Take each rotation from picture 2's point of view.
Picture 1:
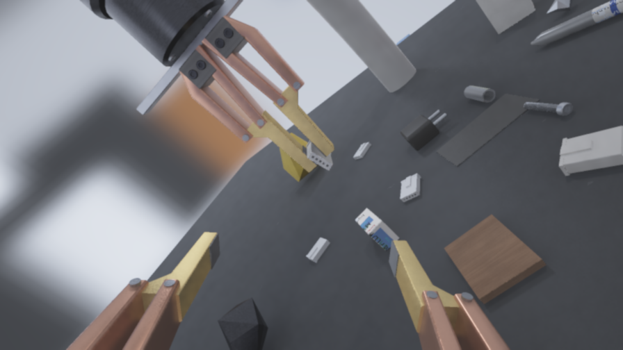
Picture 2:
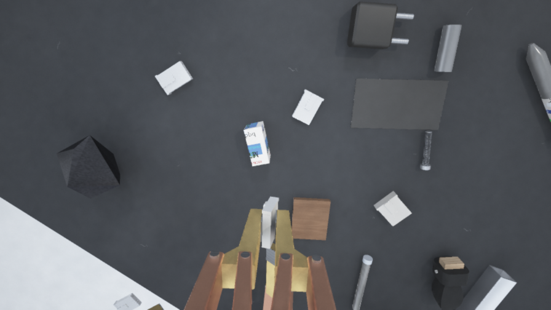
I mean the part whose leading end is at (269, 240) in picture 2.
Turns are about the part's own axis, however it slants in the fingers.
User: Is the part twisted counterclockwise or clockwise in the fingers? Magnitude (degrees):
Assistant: 13° clockwise

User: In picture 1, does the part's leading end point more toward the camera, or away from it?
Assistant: toward

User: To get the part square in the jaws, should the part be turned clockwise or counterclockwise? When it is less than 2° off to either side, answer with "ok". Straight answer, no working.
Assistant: counterclockwise
